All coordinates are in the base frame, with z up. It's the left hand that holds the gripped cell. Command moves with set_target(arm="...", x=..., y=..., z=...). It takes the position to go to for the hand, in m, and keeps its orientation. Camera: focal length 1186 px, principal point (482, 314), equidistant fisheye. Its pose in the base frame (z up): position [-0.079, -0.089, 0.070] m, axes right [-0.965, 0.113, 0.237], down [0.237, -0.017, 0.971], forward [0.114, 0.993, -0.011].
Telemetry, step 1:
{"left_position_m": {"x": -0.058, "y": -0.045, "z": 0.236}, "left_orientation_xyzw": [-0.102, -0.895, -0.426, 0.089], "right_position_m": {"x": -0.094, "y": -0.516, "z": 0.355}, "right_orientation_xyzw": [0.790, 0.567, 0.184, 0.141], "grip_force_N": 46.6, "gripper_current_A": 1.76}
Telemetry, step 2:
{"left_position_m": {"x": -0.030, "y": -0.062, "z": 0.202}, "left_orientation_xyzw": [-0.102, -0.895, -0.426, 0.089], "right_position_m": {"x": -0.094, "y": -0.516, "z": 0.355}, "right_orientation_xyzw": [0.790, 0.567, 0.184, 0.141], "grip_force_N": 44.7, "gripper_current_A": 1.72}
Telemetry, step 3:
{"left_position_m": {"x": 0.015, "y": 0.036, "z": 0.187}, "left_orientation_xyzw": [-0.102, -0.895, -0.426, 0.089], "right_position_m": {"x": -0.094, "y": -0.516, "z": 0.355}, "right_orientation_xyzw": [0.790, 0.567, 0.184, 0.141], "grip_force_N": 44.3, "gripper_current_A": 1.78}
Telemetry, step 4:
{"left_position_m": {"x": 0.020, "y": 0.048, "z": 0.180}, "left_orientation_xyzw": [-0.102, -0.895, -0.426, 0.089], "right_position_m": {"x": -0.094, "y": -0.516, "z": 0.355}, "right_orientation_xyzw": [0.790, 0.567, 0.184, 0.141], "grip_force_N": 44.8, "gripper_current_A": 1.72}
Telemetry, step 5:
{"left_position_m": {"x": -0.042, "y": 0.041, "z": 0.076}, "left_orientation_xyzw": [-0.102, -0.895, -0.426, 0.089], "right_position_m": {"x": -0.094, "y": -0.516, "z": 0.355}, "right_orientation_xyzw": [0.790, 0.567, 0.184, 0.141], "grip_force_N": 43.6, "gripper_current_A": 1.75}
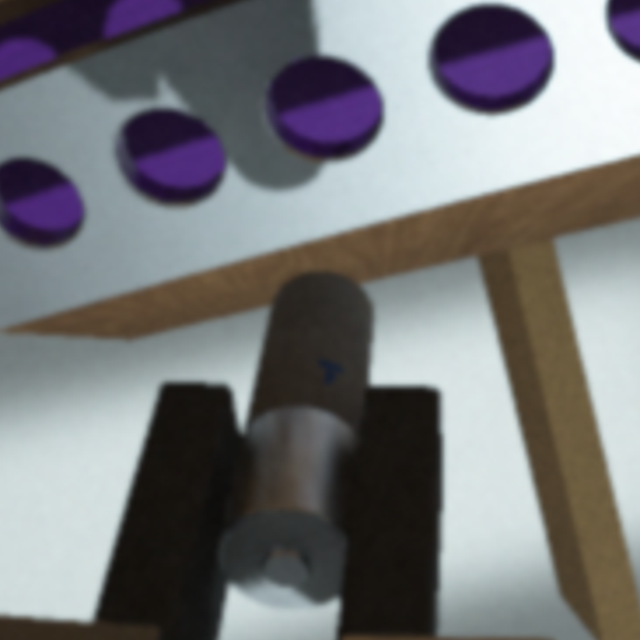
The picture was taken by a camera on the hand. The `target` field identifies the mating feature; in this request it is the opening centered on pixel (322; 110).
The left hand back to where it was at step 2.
set_target(arm="left", x=-0.030, y=-0.062, z=0.202)
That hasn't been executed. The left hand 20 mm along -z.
set_target(arm="left", x=-0.042, y=0.041, z=0.056)
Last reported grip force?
43.6 N
